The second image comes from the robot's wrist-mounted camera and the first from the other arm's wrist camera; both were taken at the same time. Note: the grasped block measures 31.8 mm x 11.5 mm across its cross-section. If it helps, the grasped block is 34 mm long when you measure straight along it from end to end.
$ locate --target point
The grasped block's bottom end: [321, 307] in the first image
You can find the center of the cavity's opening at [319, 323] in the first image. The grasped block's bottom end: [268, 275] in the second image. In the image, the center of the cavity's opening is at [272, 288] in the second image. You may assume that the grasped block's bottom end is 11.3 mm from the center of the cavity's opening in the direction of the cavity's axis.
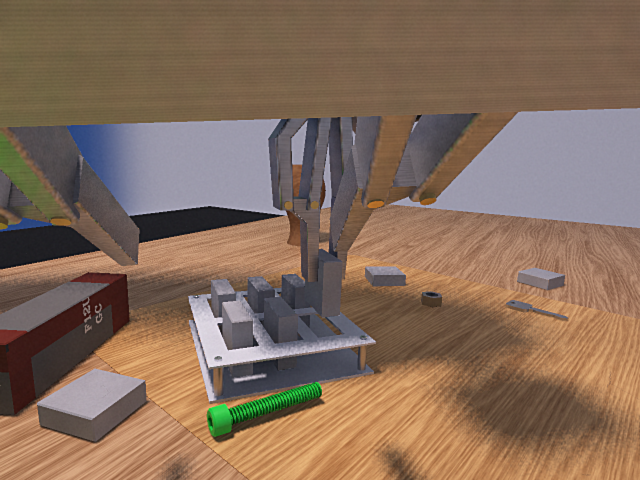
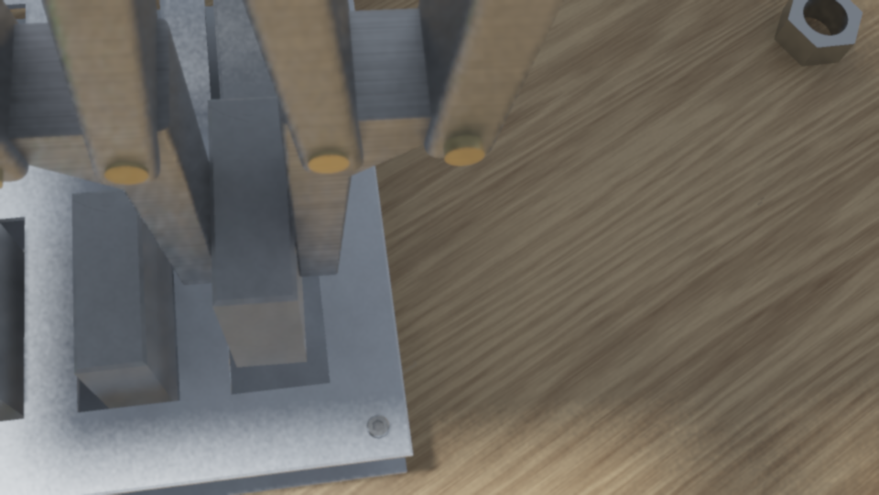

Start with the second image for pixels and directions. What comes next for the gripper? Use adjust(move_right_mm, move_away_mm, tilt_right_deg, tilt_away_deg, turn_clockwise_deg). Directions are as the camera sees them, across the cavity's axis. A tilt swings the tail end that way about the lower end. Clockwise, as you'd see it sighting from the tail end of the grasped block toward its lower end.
adjust(0.2, 1.6, 0, 0, -2)
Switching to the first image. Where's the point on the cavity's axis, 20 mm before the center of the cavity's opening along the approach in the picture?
[320, 293]
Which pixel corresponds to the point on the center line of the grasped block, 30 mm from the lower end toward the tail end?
[323, 260]
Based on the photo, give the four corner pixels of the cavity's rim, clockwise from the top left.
[296, 314], [320, 311], [345, 334], [318, 337]
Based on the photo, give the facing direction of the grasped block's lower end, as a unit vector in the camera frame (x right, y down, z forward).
[-0.03, 0.98, 0.21]
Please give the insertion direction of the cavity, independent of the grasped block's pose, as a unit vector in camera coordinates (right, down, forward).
[-0.03, 0.98, 0.21]
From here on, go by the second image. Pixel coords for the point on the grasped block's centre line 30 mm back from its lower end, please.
[253, 205]
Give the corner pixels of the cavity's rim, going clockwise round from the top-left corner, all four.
[217, 198], [310, 190], [330, 382], [231, 394]
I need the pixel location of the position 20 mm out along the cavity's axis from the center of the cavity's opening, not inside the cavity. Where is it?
[263, 248]
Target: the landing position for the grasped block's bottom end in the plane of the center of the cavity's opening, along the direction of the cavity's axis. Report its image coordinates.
[272, 296]
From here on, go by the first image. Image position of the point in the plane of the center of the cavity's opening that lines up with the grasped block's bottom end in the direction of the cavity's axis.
[320, 324]
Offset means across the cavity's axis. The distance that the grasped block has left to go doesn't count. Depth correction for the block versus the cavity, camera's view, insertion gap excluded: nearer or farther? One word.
farther
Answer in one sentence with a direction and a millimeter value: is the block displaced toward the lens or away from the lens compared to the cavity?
It is displaced 2 mm toward the lens.
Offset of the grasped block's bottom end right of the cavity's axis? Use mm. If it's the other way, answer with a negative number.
1
